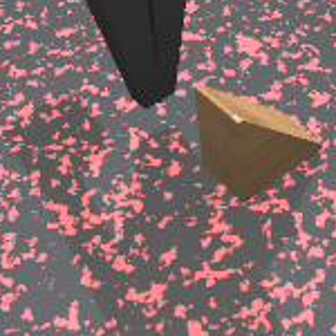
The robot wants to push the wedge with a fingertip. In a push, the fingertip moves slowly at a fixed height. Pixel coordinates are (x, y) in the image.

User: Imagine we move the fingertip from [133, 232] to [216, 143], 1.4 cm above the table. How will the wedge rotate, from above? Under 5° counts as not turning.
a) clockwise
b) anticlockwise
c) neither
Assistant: a
